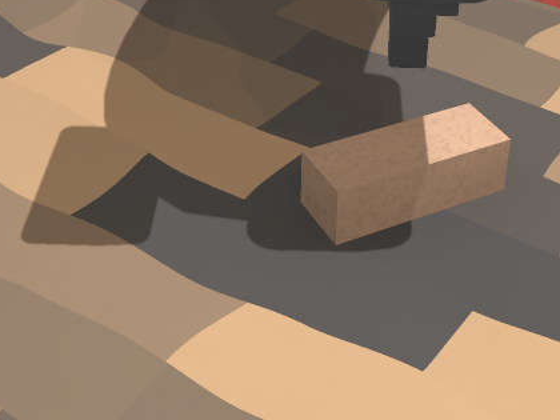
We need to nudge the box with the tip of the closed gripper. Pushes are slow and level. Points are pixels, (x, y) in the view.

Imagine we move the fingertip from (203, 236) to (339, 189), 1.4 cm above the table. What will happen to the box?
It slides along with almost no turn.
